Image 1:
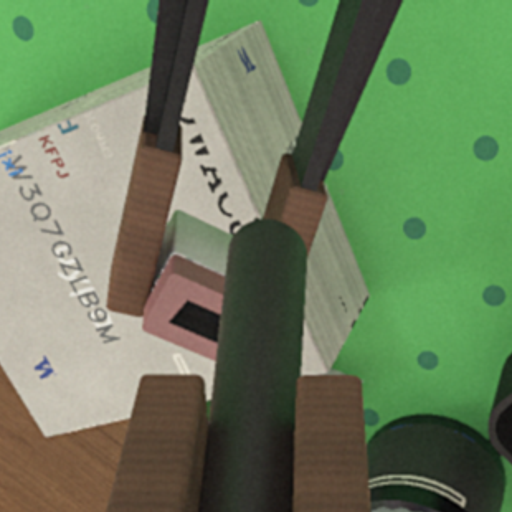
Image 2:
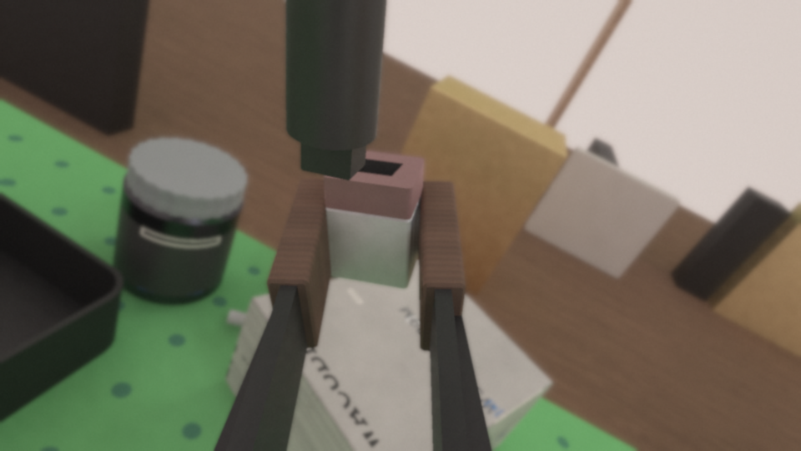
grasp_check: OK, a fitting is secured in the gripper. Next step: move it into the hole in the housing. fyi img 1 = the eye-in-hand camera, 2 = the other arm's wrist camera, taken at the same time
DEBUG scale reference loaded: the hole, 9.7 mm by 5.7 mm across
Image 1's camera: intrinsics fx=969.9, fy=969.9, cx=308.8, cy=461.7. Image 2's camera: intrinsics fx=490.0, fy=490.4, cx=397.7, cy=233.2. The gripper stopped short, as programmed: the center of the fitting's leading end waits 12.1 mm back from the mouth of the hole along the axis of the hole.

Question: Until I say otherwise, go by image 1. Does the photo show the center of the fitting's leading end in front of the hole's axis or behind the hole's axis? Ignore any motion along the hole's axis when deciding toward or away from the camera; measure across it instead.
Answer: In front
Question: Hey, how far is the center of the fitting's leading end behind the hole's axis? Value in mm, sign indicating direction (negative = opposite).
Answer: -22.0
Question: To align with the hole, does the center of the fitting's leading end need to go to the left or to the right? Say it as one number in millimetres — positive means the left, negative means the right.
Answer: 11.4
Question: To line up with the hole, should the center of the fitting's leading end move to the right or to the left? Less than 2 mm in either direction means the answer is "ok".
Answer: Left
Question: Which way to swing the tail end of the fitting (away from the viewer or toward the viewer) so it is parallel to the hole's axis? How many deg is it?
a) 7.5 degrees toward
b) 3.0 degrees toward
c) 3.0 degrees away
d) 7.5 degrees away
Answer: c
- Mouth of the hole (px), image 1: (200, 321)
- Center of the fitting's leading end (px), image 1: (269, 238)
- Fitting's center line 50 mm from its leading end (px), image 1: (252, 437)
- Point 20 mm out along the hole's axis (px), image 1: (199, 390)
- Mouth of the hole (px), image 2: (375, 166)
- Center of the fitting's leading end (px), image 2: (330, 168)
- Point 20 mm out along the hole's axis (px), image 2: (375, 58)
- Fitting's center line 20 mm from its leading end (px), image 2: (336, 9)
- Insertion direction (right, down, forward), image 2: [-0.03, 0.82, 0.57]
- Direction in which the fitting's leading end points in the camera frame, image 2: [-0.11, 0.80, 0.59]
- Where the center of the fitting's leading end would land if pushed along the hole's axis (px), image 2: (334, 240)
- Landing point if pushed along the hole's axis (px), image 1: (266, 202)
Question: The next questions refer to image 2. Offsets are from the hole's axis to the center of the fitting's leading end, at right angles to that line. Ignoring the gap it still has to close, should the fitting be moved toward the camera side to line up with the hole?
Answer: No
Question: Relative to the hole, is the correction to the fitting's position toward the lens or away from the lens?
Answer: Away from the lens
